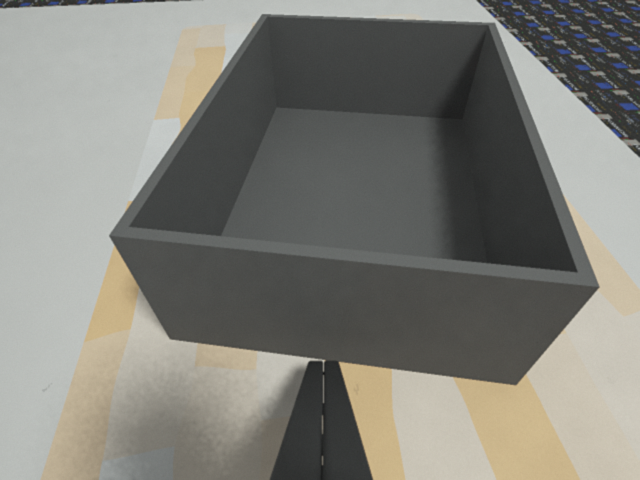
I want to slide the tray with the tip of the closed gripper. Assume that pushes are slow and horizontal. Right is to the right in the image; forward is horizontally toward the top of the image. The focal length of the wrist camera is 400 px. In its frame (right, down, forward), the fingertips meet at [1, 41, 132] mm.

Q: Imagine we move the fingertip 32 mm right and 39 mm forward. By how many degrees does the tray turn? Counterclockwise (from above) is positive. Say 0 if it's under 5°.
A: 12
